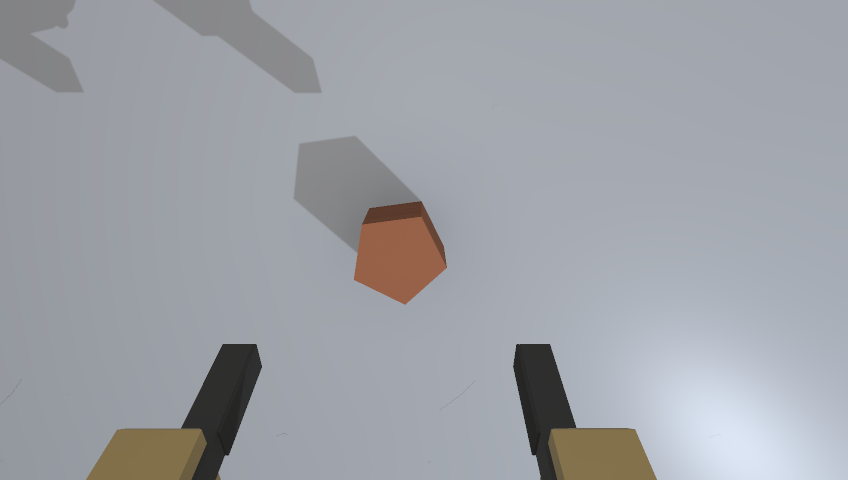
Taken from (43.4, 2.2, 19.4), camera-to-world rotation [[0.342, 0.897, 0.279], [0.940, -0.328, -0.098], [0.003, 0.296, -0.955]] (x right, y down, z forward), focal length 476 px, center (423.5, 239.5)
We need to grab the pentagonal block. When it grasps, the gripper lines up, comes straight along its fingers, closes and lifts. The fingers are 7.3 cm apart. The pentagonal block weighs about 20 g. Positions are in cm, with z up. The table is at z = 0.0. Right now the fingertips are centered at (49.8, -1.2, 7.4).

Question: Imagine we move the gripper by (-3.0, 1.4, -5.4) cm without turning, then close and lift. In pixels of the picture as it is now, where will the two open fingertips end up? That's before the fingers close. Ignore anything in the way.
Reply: (305, 201) and (500, 201)

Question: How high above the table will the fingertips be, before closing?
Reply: 2.0 cm

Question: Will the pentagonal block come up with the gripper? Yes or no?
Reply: No
